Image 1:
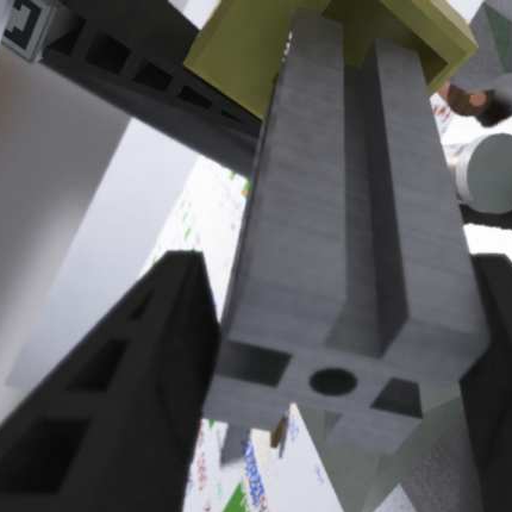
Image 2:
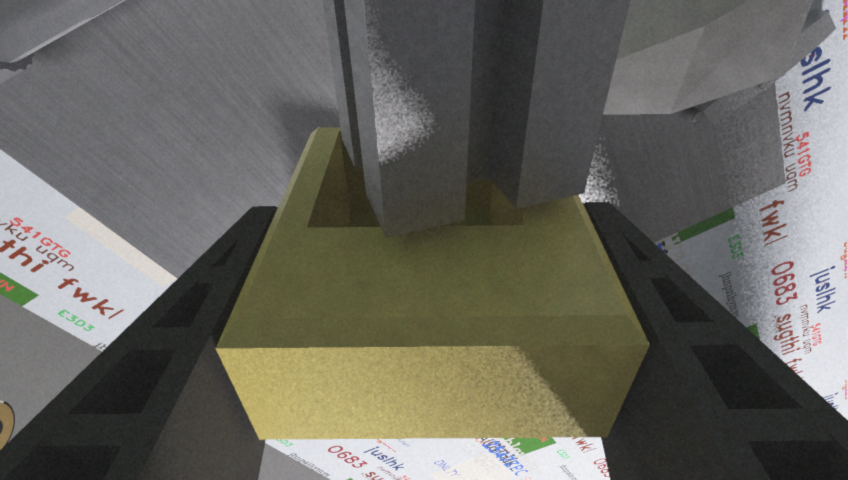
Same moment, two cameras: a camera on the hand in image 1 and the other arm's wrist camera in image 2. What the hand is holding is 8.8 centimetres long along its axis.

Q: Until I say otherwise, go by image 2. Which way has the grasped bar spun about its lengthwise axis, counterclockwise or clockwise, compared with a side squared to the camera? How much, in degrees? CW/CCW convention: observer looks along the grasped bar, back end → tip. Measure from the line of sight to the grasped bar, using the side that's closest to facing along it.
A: 22 degrees counterclockwise
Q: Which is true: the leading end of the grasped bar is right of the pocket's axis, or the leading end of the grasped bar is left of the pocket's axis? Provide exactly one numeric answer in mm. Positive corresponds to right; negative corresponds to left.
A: 6
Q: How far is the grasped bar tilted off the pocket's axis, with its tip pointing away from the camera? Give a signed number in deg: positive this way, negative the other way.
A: 0
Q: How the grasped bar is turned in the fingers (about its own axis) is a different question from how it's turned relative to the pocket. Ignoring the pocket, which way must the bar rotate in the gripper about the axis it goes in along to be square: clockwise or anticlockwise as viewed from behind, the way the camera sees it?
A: anticlockwise
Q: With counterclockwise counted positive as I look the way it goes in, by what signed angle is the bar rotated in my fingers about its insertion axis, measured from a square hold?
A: -20°
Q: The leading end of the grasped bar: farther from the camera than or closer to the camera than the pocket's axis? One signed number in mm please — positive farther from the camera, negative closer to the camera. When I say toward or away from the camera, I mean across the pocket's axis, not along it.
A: -2
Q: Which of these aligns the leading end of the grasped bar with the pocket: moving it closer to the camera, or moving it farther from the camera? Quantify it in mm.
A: 2 mm farther
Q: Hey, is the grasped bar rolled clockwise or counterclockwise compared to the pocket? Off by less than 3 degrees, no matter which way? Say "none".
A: Counterclockwise
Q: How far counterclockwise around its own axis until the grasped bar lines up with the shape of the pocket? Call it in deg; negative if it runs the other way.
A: -19
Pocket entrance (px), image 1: x=358, y=72
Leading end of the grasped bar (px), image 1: x=336, y=88
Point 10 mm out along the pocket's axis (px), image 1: x=359, y=90
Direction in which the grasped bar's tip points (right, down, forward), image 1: [0.02, -0.69, 0.72]
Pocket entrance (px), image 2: x=416, y=170
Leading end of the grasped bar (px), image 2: x=450, y=163
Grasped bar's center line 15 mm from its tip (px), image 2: x=452, y=70
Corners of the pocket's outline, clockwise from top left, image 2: x=339, y=131, x=497, y=128, x=524, y=225, x=306, y=227
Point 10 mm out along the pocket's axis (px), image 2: x=414, y=115
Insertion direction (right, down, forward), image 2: [0.02, 0.78, 0.62]
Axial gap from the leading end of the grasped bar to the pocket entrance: 3 mm
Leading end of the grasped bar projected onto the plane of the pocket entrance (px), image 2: x=450, y=177
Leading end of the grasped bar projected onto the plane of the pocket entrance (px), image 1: x=336, y=84
